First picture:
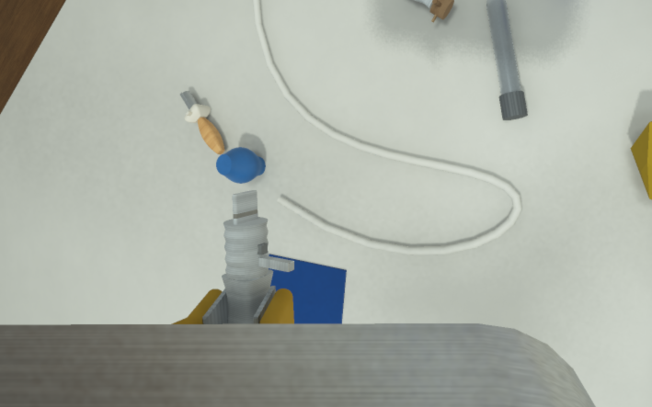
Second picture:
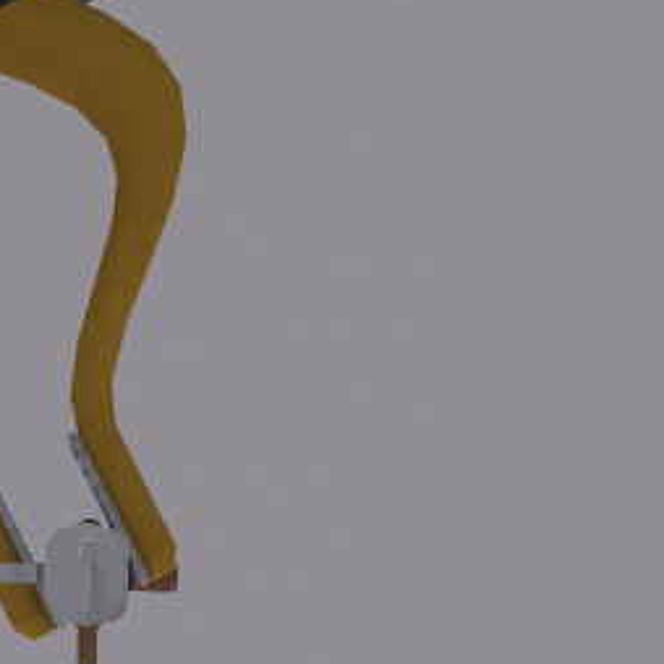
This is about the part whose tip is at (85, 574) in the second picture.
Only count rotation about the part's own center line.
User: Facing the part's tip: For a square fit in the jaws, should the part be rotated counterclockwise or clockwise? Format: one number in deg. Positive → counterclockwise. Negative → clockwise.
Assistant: 28

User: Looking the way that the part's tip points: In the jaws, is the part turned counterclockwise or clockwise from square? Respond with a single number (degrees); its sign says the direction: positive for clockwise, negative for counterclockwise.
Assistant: -28
